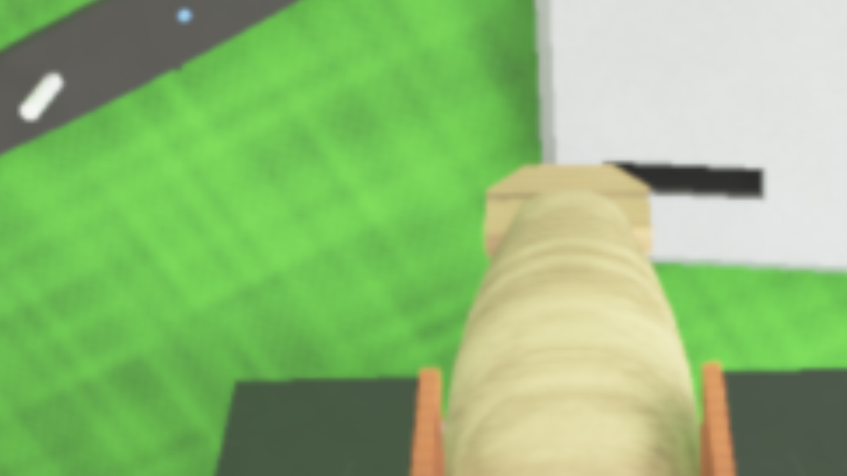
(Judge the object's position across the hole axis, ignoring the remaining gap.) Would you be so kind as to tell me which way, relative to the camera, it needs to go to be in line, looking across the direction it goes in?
Away from the camera
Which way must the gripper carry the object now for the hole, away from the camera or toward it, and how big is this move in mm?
Away from the camera, 2.0 mm.
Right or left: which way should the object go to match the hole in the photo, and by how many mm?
Right, 9.1 mm
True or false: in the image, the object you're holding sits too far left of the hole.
True
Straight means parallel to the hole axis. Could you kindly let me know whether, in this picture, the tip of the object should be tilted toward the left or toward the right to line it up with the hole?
The tip should be tilted toward the right.
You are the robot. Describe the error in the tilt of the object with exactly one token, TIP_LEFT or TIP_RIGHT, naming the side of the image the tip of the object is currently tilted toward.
TIP_LEFT
